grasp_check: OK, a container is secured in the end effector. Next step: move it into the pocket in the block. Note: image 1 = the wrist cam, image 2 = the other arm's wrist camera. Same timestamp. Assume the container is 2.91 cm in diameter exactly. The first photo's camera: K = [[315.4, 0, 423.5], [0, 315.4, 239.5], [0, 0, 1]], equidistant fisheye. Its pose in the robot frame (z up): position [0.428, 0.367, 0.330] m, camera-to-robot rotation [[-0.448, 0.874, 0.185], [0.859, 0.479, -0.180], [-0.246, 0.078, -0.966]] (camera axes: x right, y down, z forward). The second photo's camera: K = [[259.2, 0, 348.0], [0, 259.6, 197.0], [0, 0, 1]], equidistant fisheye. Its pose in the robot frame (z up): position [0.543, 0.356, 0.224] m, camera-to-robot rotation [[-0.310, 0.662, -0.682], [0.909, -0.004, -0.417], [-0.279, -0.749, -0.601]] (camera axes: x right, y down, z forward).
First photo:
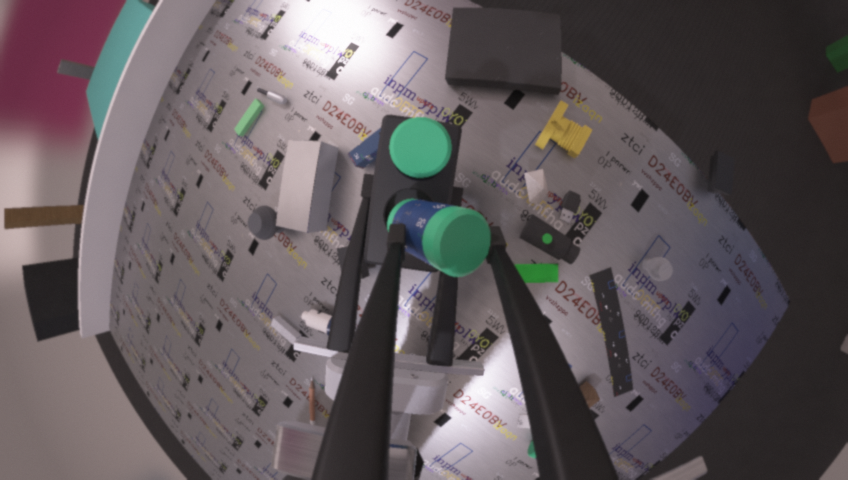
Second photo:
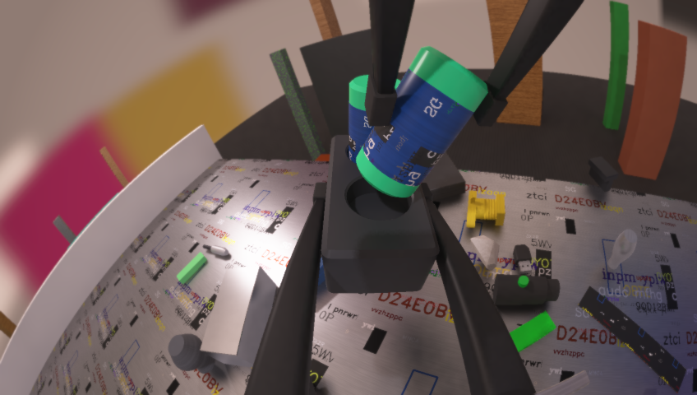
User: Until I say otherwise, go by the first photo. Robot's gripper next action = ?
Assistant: Swing the container's back end 26° left, pivoting on its leading end. Move the container 3.3 mm up in the image. Then guide it straight in.
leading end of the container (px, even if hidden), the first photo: [410, 224]
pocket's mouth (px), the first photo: [410, 215]
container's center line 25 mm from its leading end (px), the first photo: [431, 231]
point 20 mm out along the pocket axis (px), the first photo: [409, 219]
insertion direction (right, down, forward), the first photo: [-0.02, -0.20, 0.98]
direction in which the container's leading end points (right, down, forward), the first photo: [-0.45, -0.19, 0.87]
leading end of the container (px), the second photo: [383, 176]
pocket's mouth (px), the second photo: [379, 194]
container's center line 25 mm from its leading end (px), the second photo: [415, 130]
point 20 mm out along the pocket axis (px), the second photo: [383, 159]
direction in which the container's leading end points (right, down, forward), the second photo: [-0.43, 0.69, 0.58]
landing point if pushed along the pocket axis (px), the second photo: [381, 199]
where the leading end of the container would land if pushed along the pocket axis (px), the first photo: [410, 220]
